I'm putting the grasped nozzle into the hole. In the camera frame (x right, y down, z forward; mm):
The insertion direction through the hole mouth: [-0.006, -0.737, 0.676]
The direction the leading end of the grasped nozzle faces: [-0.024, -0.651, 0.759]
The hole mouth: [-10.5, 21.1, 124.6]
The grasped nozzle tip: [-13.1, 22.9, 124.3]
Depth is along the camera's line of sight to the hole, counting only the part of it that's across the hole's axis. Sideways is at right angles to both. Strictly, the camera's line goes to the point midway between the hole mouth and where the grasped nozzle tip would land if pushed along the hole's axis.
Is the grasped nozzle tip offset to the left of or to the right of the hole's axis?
left

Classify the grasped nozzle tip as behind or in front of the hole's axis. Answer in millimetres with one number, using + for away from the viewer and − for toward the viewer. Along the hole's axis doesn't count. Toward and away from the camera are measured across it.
1.2

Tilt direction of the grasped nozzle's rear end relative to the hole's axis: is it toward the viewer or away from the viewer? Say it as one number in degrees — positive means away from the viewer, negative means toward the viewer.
-7
